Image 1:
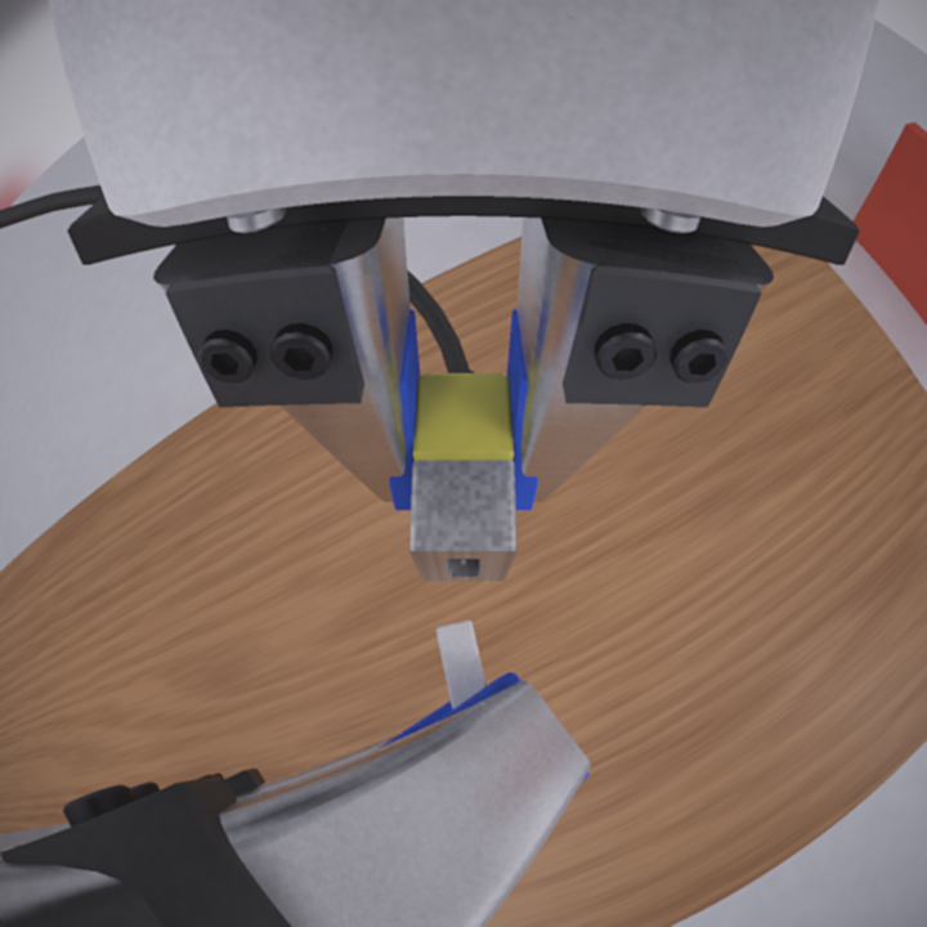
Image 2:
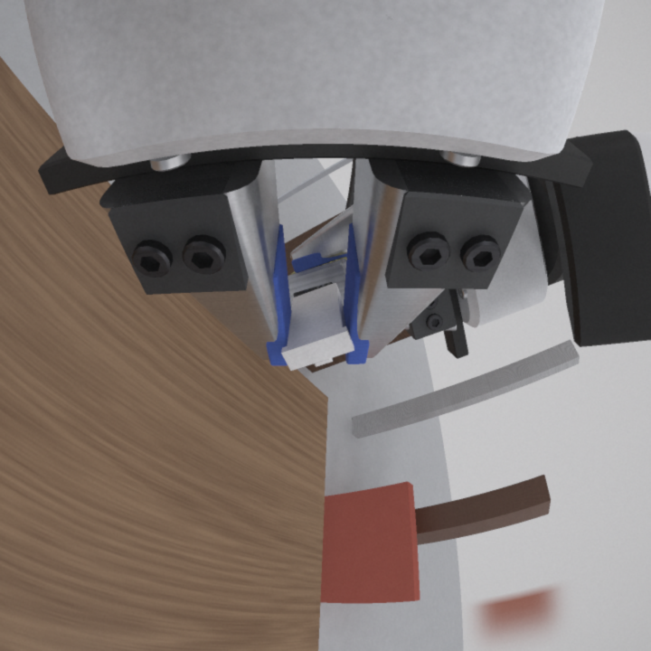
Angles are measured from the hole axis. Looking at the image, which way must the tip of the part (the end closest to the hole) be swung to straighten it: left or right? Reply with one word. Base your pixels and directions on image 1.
right
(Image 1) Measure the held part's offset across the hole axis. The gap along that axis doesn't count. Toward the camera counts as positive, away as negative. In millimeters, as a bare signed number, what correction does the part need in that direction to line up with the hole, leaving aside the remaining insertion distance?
-3.2
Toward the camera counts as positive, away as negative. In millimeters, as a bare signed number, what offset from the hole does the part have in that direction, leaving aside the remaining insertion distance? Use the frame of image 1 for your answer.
3.2
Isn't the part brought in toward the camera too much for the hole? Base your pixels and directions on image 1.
Yes
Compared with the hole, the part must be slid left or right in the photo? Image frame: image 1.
Right
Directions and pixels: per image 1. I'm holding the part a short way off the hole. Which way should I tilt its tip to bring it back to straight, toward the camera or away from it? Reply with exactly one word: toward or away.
toward
